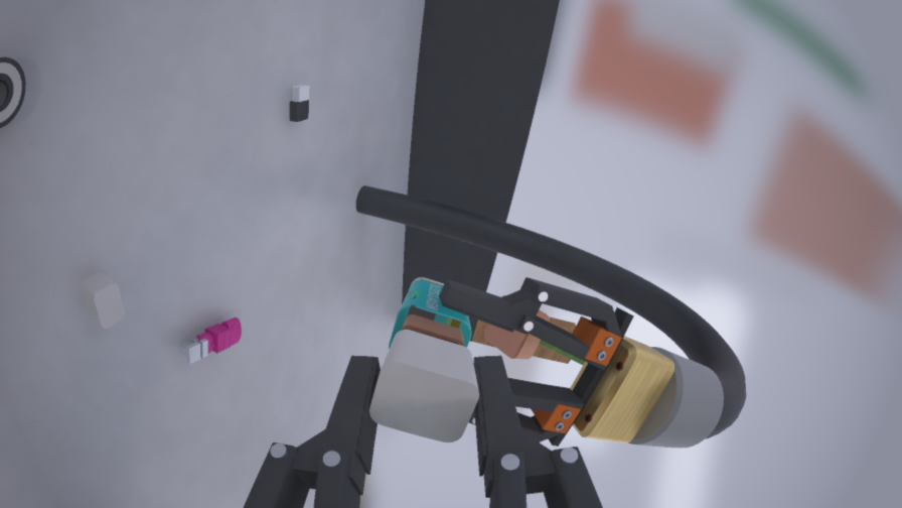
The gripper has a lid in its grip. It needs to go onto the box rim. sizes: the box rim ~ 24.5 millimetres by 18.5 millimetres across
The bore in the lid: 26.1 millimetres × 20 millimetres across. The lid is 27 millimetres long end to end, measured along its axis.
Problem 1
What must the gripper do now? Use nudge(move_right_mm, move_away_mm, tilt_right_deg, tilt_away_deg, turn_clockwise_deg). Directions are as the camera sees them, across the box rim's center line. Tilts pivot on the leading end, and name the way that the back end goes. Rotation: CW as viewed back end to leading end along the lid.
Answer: nudge(-0.4, -0.1, 0, 0, 0)
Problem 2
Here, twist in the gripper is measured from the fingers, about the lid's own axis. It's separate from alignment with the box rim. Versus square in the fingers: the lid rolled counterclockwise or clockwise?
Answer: Clockwise
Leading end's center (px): [427, 365]
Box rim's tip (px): [427, 354]
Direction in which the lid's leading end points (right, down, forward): [-0.02, -0.12, 0.99]
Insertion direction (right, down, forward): [-0.01, -0.12, 0.99]
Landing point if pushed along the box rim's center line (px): [428, 354]
